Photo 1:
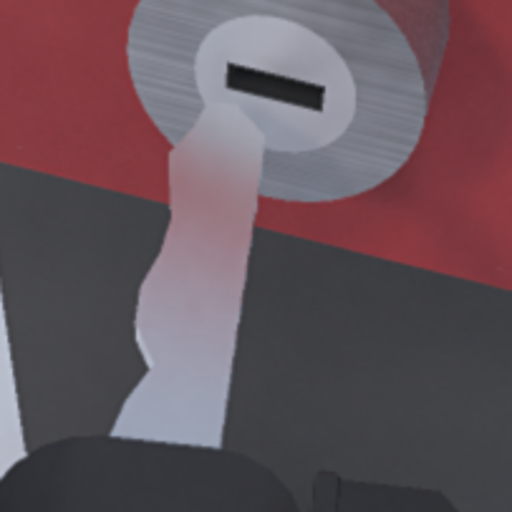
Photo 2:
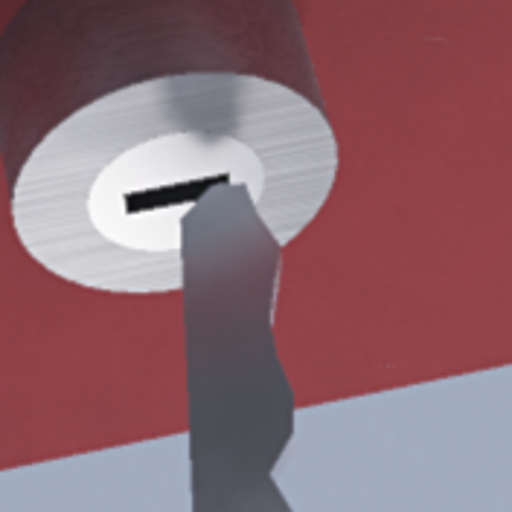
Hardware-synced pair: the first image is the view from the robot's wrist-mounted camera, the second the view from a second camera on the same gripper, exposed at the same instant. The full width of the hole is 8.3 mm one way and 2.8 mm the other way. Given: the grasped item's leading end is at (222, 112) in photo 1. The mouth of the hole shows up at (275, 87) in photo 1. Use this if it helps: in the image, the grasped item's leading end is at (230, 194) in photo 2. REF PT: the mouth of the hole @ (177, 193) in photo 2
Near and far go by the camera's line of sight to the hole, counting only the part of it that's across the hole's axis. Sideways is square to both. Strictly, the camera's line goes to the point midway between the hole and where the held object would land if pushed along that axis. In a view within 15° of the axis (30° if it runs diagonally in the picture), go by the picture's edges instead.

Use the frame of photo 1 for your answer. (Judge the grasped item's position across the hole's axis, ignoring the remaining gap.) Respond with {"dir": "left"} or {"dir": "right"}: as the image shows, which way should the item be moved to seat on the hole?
{"dir": "right"}
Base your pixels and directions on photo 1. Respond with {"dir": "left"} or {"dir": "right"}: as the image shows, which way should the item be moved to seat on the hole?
{"dir": "right"}
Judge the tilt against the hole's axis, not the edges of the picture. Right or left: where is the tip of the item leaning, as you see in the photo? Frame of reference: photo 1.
left
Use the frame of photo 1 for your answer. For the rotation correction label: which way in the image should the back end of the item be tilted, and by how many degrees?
Left, 11°
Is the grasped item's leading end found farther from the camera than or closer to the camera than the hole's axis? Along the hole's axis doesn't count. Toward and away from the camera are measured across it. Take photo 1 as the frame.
Farther
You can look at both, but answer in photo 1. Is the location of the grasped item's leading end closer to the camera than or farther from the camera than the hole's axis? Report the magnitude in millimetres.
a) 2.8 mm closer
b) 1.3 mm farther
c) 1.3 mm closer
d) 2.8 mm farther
d
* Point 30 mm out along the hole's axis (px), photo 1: (158, 360)
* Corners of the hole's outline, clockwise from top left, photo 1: (227, 61), (325, 86), (322, 112), (225, 88)
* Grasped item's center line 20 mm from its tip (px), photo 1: (186, 310)
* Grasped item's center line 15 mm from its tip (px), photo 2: (240, 356)
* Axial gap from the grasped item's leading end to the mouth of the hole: 2.4 mm
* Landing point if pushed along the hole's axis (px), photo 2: (223, 167)
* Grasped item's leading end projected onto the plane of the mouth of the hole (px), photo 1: (230, 94)
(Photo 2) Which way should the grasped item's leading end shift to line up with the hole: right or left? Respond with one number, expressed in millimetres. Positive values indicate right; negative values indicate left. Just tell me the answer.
-3.9
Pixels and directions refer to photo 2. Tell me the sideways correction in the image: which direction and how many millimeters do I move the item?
Left, 3.9 mm
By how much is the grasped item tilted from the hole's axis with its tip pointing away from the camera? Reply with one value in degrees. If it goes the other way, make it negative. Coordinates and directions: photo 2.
7
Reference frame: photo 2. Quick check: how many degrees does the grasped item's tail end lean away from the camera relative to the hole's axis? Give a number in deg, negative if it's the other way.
-7
